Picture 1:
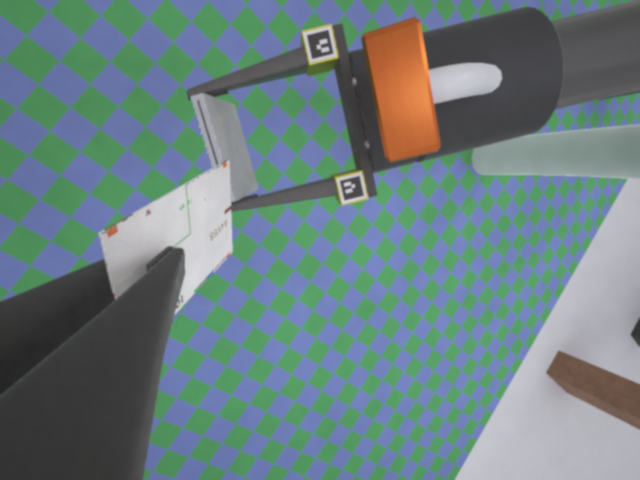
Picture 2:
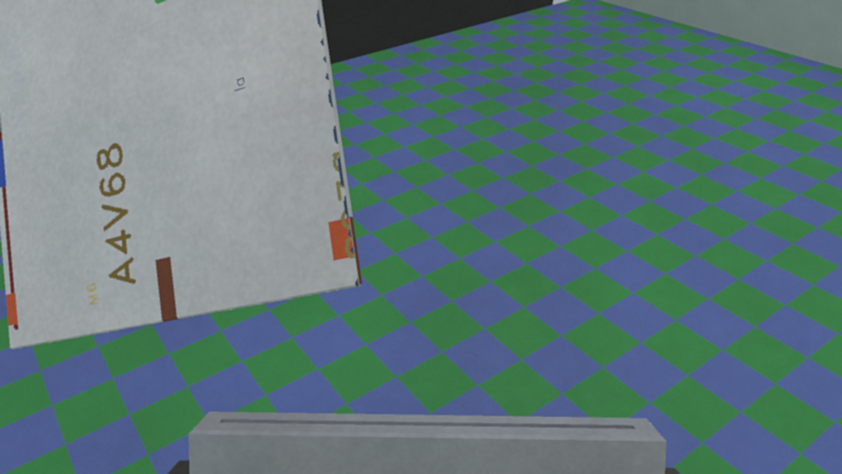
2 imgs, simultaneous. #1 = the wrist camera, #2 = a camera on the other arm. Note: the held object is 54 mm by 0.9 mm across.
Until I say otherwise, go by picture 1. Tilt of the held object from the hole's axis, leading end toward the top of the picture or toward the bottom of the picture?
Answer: up
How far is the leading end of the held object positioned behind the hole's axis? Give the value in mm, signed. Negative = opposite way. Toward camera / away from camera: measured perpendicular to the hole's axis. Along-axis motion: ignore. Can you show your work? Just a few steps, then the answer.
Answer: Picture 1: leading end at [230, 208], hole at [213, 150]
Picture 2: leading end at [166, 321], hole at [426, 423]
Let g be the gap along the axis, d the offset away from picture 1's camera, and s the offset downward in picture 1
s ≈ 32.2 mm
In picture 1 it looks -5.3 mm out along the axis: 0.34 g + 0.92 d - 0.21 s = -5.3
In picture 2 it looks 11.7 mm out along the axis: 0.93 g + 0.36 d - 0.01 s = 11.7
Solving: g = 14.4 mm, d = -3.7 mm
Answer: -3.7
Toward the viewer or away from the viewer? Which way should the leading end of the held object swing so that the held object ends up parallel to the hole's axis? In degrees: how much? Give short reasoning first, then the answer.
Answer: Leading end at [230, 208]
30 mm back along its center line: [201, 232]
If it were straight, that would be at [210, 219]
The difference has a component of 13.4 px away from the viewer
At about 2.06 px/mm, that's 13.4 / 2.06 = 6.5 mm
Its back end leans asin(6.5 / 30) = 13° that way, so its leading end points toward the viewer
Answer: away, 13 degrees
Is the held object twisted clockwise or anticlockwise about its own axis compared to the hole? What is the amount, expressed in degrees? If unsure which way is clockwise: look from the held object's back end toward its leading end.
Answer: clockwise, 21 degrees
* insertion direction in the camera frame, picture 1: [0.07, -0.26, 0.96]
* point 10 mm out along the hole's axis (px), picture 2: [427, 349]
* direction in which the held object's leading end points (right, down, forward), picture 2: [0.15, 0.98, -0.12]
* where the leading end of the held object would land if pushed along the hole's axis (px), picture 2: [169, 434]
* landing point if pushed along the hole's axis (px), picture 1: [238, 204]
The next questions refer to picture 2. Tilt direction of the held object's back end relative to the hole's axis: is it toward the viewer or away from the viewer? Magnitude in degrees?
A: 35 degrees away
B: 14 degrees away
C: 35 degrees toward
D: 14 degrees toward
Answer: B
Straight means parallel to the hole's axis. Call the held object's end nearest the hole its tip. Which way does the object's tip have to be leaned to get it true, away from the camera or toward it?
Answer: Away
